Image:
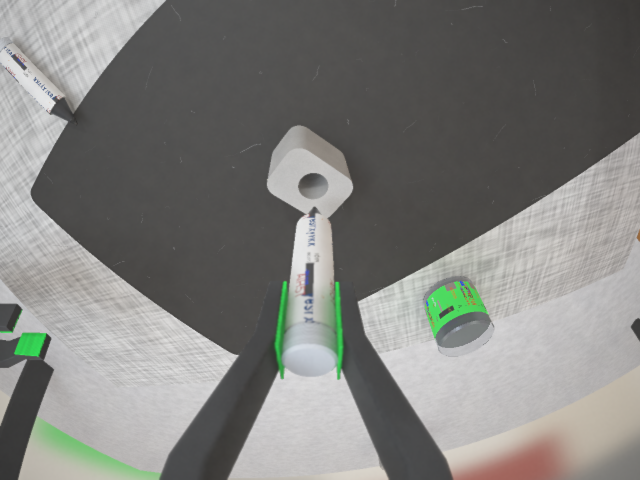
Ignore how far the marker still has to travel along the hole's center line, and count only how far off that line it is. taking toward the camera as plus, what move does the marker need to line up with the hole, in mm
+5 mm
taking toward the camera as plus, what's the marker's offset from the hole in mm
-5 mm
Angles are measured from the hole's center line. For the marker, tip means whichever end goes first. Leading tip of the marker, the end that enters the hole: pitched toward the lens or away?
Away
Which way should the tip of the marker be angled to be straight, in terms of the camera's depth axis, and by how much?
Toward the camera, 6°
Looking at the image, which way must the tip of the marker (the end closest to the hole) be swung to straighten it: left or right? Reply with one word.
left
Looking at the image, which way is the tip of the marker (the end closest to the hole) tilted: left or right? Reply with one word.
right
